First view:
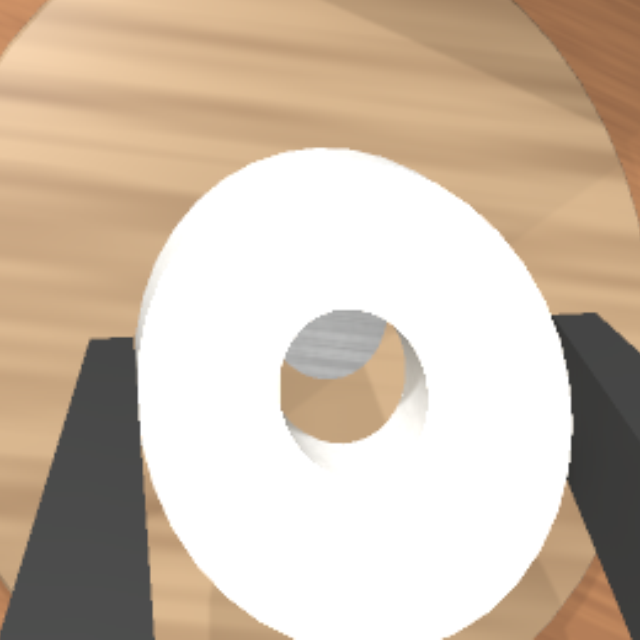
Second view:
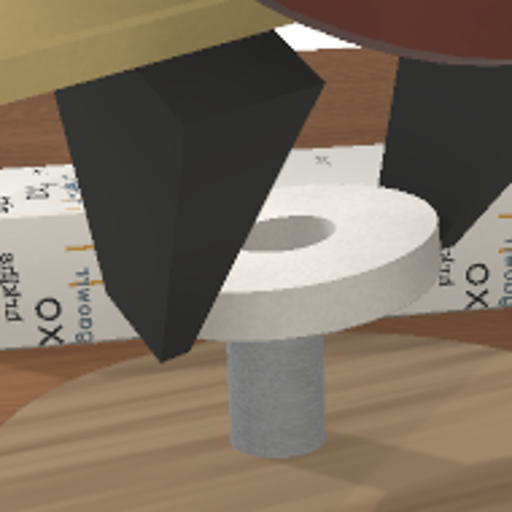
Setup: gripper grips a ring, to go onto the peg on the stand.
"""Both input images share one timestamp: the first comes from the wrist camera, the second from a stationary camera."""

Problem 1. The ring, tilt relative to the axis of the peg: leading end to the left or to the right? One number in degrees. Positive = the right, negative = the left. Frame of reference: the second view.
6
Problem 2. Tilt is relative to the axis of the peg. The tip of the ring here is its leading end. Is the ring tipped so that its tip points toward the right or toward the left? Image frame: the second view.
Its tip points toward the right.
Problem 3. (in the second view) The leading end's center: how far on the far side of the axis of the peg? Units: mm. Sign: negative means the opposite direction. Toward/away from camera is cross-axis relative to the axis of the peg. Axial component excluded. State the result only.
-3.7
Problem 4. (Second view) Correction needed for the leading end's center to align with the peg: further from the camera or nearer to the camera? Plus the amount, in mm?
3.7 mm further
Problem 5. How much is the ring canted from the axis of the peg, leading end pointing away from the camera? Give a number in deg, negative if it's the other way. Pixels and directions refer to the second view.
4
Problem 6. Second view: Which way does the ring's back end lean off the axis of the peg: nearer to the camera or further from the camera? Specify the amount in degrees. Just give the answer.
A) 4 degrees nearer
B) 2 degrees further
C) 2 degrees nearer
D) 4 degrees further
A
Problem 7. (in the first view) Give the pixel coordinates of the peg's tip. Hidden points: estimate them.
(326, 306)
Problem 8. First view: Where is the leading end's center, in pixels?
(335, 363)
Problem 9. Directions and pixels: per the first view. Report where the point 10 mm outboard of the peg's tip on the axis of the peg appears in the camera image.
(364, 342)
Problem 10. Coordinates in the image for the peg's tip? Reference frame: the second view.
(273, 291)
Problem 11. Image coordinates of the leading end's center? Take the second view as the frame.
(289, 281)
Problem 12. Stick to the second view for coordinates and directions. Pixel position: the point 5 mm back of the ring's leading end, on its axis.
(284, 245)
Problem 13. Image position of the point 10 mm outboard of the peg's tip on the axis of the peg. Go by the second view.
(271, 219)
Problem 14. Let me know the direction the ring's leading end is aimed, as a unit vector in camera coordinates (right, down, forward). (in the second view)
[0.12, 0.90, 0.41]
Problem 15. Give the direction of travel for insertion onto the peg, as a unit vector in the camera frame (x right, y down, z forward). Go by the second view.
[0.03, 0.94, 0.35]
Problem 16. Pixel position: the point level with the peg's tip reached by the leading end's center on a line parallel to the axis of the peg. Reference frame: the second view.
(290, 299)
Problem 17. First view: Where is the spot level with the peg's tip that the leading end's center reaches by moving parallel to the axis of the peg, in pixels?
(326, 353)
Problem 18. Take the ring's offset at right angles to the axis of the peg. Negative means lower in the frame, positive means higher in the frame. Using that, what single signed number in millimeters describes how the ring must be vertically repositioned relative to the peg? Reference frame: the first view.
+4.3 mm
